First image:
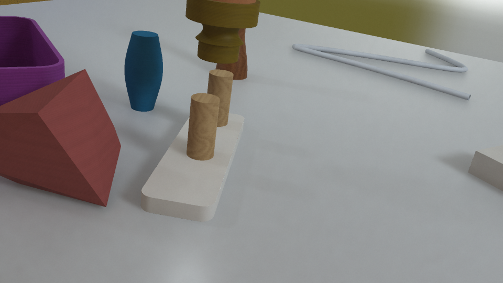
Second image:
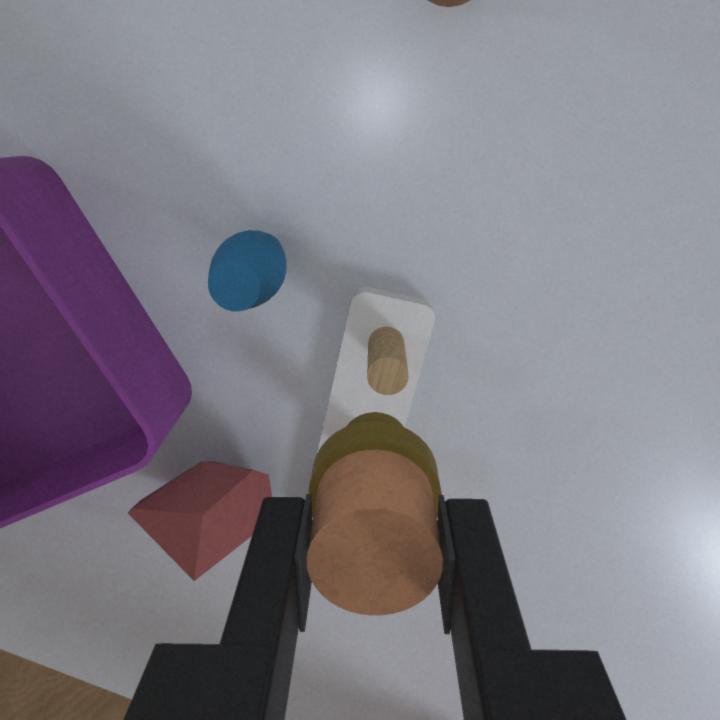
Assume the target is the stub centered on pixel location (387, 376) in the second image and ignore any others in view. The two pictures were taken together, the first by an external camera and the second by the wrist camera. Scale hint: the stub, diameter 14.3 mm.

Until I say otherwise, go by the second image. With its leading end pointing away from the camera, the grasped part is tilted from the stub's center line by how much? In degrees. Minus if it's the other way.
0
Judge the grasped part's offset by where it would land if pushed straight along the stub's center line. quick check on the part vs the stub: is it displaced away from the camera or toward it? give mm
away from the camera, 17.4 mm
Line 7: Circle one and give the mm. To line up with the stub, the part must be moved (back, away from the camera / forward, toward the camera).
Forward, toward the camera, 17.4 mm
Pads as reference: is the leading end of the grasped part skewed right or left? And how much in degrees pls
0°
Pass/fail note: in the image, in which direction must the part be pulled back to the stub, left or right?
Right
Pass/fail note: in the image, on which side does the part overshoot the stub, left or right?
Left
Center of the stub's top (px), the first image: [221, 73]
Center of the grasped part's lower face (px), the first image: [217, 57]
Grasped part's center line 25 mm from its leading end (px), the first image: [222, 10]
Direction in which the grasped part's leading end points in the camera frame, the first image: [-0.13, 0.90, 0.41]
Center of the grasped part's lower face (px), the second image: [374, 441]
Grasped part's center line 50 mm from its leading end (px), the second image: [374, 543]
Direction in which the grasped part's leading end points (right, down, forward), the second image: [0.03, -0.39, 0.92]
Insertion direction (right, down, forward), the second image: [0.03, -0.39, 0.92]
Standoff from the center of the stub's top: 13.5 mm
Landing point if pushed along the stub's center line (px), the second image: [375, 421]
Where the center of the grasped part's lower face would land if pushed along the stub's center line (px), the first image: [215, 81]
